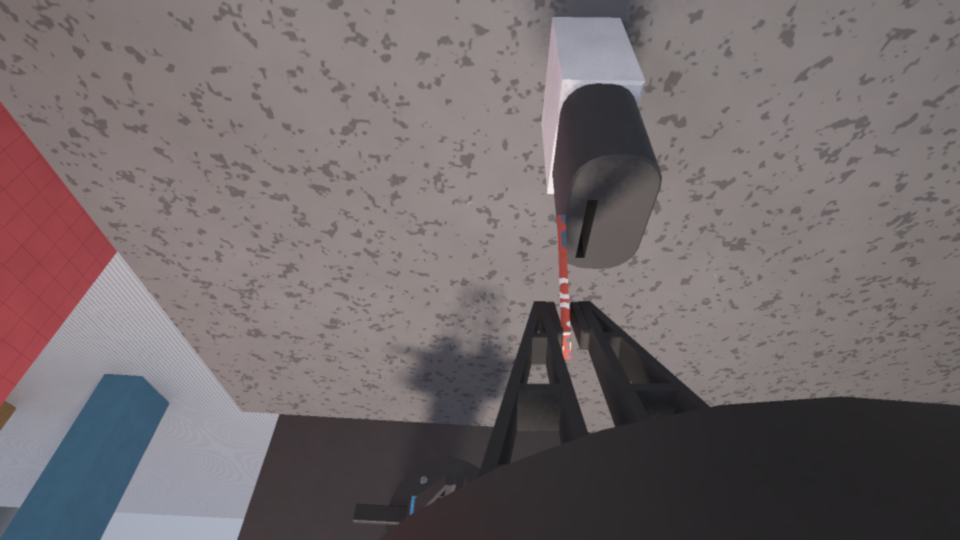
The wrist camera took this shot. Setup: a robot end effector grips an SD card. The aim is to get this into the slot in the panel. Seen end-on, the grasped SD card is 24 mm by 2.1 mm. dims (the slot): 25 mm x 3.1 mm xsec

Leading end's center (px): (562, 236)
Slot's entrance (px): (586, 230)
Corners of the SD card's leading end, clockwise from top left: (557, 214), (565, 214), (567, 254), (560, 255)
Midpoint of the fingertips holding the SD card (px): (561, 309)
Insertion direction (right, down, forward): [0.03, -0.75, 0.66]
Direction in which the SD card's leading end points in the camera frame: [0.03, -0.91, 0.42]
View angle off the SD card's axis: 62°
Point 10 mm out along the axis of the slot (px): (589, 254)
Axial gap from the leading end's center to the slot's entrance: 11 mm
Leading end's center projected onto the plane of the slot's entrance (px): (559, 211)
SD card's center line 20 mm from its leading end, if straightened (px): (568, 292)

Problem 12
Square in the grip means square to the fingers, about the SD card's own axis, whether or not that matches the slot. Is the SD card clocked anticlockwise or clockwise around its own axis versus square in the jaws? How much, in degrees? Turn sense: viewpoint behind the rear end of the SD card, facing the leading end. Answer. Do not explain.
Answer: 10° anticlockwise

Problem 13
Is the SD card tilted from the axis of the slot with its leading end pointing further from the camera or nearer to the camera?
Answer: Nearer

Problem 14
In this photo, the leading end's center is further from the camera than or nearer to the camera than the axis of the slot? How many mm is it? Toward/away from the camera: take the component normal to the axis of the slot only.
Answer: 10 mm nearer

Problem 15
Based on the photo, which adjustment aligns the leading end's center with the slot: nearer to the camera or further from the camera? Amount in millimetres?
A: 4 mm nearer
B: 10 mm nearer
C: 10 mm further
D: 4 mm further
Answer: C

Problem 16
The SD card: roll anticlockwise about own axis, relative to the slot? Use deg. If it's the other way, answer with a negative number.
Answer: +10
